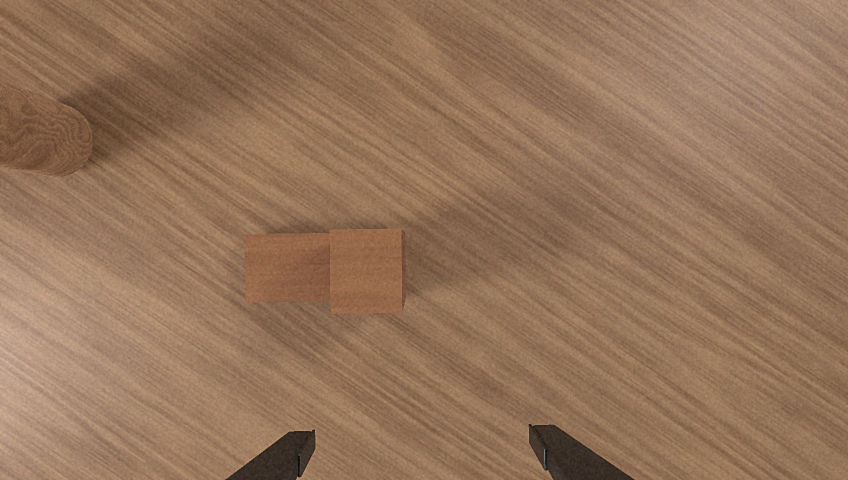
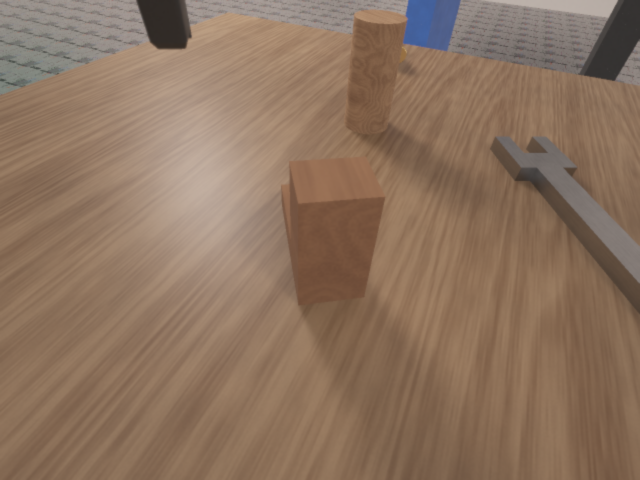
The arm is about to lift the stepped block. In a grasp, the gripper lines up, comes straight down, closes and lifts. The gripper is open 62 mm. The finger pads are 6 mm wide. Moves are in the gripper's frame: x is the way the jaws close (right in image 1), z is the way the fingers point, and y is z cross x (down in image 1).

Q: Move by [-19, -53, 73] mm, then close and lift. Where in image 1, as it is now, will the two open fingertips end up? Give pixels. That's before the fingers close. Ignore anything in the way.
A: [303, 254] and [446, 251]

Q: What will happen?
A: It's held firmly, and lifts cleanly.

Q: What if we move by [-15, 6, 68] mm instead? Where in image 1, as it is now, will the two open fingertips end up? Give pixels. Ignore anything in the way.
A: [313, 394] and [460, 390]

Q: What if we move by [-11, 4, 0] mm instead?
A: [278, 455] and [492, 449]

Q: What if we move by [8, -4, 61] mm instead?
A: [363, 371] and [514, 367]

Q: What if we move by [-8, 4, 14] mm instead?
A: [300, 435] and [495, 430]

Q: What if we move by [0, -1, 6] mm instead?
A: [319, 427] and [524, 422]

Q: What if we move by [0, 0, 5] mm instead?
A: [319, 432] and [524, 426]

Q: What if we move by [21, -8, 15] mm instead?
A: [389, 395] and [582, 390]
